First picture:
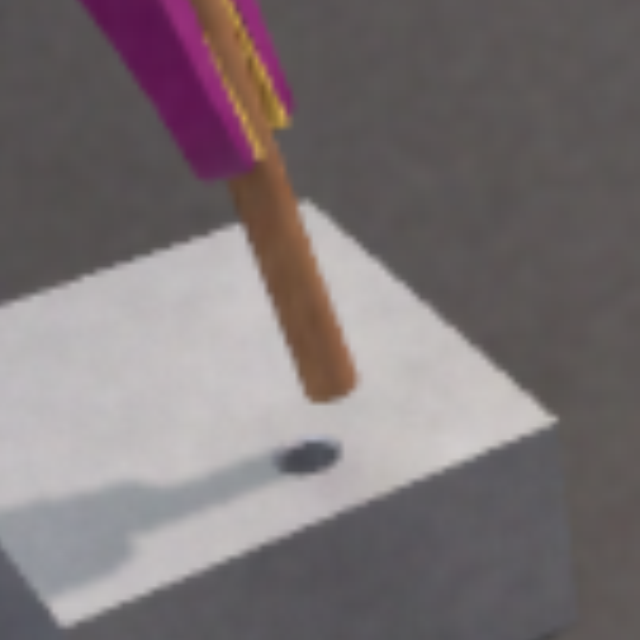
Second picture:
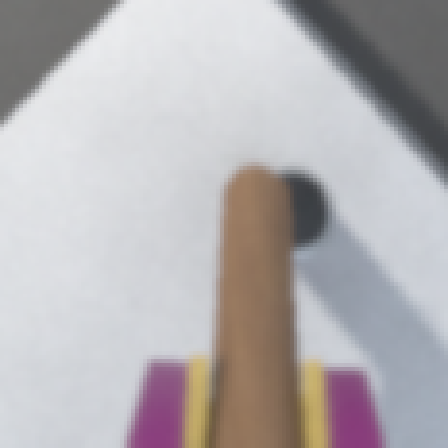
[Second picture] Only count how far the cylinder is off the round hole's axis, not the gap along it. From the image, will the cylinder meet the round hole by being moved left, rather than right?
No

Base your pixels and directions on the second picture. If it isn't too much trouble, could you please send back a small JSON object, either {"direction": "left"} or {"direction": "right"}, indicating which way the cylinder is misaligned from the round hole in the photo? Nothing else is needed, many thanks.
{"direction": "left"}

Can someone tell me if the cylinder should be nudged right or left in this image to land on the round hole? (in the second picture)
It should be nudged right.

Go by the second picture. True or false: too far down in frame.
False

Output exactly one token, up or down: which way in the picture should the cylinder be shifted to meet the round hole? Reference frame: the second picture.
down

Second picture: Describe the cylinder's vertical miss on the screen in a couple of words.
Too far up

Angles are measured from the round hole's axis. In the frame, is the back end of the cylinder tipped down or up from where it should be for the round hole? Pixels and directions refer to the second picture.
down

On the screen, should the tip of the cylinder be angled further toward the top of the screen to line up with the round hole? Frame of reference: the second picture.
No
